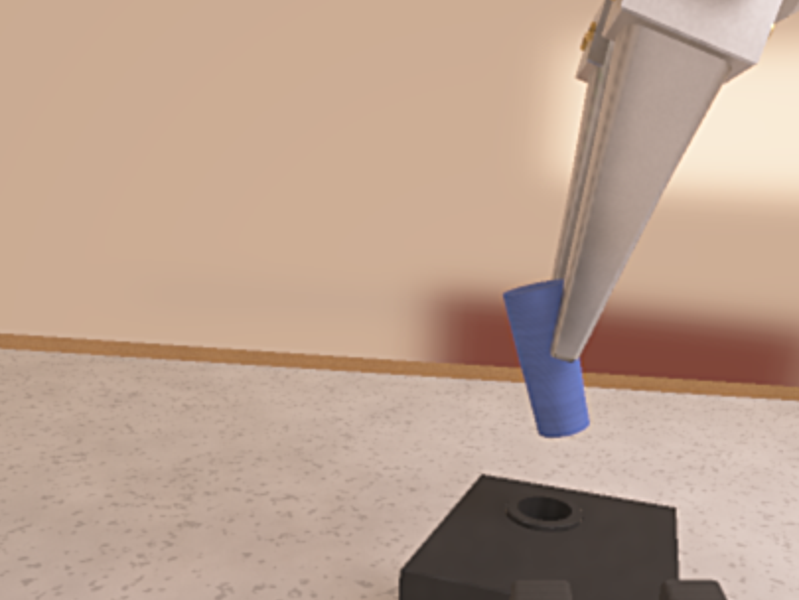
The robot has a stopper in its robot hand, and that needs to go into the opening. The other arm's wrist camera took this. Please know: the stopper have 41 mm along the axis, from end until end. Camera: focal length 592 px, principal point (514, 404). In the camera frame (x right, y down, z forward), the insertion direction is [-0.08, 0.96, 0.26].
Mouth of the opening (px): (544, 508)
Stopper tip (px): (563, 427)
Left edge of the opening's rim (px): (516, 504)
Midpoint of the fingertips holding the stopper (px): (555, 352)
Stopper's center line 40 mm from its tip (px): (534, 290)
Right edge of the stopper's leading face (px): (589, 422)
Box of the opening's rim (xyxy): [516, 496, 572, 521]
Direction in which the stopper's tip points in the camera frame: [0.22, 0.93, 0.30]
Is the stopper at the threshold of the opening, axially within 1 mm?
No
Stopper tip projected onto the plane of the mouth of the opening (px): (554, 514)
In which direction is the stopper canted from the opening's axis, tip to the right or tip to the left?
Right
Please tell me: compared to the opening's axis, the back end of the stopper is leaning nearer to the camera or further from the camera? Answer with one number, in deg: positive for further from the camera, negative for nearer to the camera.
-5
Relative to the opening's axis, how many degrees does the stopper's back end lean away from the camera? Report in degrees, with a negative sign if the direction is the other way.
-5
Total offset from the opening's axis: 4.7 mm
